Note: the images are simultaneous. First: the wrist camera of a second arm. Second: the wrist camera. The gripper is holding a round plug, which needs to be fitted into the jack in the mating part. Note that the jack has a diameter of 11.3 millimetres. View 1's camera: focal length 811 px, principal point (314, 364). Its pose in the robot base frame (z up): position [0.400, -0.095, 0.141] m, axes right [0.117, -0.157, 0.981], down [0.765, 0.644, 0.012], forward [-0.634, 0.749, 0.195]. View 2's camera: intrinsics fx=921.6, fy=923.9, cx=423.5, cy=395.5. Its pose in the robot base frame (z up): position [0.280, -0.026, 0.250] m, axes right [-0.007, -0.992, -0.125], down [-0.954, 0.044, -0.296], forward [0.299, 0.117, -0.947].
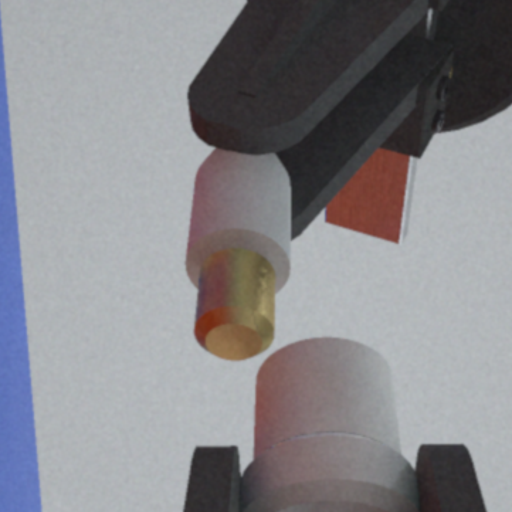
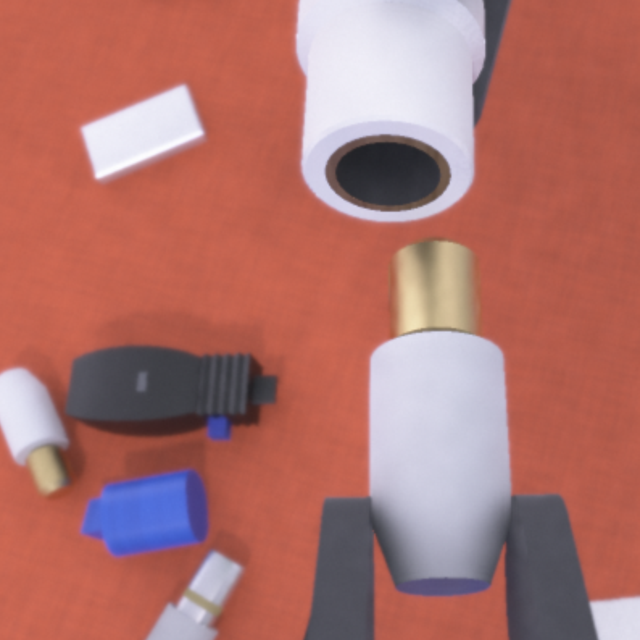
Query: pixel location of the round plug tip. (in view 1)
(233, 342)
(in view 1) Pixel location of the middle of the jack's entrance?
(324, 381)
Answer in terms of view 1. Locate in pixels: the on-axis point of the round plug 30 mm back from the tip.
(242, 196)
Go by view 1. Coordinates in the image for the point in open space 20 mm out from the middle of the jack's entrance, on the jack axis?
(320, 278)
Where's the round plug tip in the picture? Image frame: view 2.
(433, 254)
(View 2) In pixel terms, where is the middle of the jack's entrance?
(388, 175)
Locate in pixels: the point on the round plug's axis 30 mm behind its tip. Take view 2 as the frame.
(440, 499)
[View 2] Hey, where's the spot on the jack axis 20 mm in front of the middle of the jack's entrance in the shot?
(384, 343)
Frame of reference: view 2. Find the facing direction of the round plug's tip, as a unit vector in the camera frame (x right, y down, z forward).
[-0.02, -0.92, 0.39]
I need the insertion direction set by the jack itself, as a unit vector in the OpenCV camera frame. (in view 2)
[0.01, -0.92, 0.39]
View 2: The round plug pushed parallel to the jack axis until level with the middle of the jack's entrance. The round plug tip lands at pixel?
(433, 237)
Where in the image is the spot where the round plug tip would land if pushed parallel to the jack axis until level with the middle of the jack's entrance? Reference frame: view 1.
(233, 356)
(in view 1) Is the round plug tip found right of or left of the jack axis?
Left
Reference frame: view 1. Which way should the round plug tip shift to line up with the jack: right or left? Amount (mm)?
Right, 12.1 mm
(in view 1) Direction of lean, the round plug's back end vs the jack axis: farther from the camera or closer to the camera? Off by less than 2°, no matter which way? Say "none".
none
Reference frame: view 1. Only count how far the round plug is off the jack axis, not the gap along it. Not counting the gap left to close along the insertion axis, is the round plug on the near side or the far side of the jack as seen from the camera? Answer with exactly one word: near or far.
near
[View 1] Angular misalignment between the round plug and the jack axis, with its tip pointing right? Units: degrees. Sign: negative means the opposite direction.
0
